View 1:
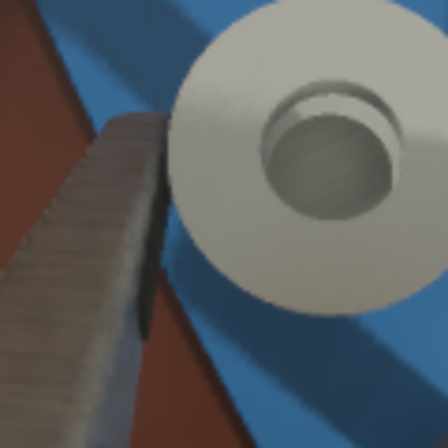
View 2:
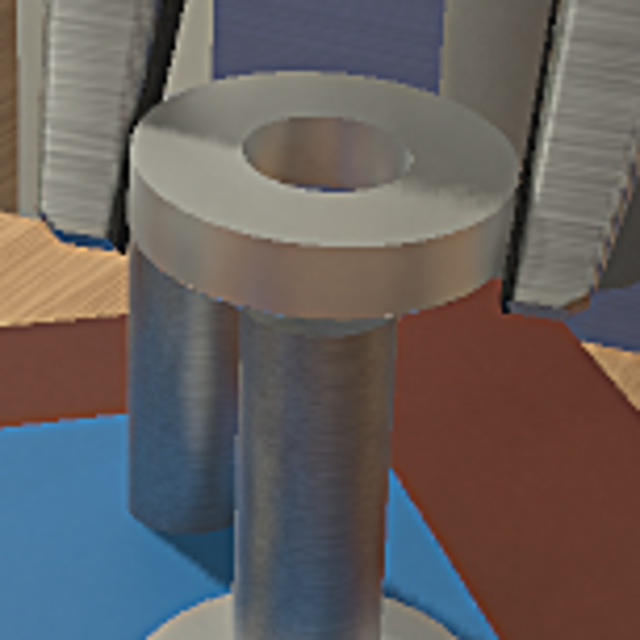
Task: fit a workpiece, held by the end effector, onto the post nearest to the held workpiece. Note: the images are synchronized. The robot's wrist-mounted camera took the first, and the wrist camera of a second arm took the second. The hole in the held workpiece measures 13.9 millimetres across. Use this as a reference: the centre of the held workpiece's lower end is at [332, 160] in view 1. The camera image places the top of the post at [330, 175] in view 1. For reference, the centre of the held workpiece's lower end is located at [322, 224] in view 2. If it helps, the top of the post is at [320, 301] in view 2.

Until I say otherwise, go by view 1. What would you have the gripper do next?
Swing the workpiece's upper end 2 degrees to the right and 4 degrees toward the bottom of the picture, pivoting on its lower end. Move the workpiece 1.0 mm toward the bottom of the picture. Then push it straight on.
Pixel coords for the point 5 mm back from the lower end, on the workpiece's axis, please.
[332, 152]
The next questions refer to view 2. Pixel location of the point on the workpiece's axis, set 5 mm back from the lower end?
[326, 171]
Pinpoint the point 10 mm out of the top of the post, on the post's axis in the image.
[325, 193]
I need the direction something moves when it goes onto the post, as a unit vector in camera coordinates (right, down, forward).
[-0.08, 0.92, 0.38]
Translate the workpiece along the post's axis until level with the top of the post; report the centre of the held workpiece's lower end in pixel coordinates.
[318, 306]
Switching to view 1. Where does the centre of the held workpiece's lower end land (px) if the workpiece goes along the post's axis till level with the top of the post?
[329, 166]
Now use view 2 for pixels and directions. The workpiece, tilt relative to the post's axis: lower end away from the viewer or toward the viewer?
away
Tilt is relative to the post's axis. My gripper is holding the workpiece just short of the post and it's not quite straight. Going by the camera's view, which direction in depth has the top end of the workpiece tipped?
Toward the camera
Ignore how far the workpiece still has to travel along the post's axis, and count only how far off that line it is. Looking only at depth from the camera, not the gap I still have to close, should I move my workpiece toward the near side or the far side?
Toward the far side.
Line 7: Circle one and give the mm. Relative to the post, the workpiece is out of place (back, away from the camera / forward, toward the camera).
Forward, toward the camera, 1.0 mm
